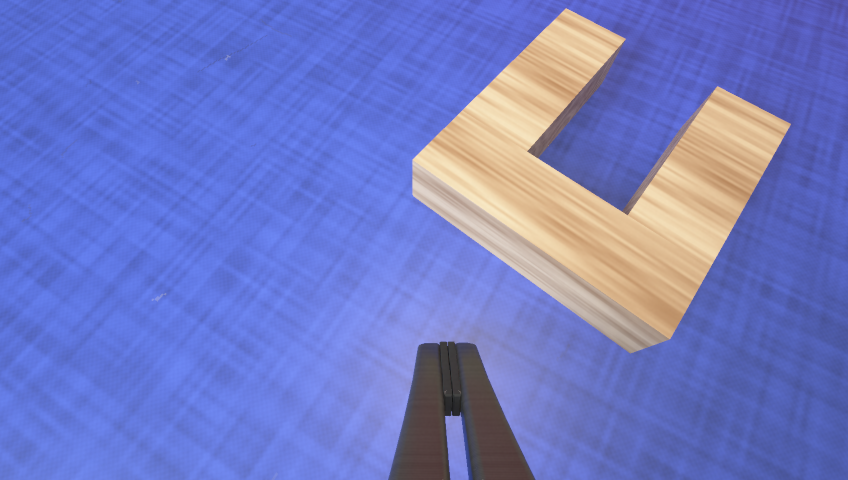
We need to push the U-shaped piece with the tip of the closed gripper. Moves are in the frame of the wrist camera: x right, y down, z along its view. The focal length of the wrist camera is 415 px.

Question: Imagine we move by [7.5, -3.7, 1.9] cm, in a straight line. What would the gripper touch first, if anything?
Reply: The U-shaped piece

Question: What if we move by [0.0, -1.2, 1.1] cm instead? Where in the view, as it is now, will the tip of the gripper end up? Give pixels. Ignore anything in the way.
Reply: [444, 309]
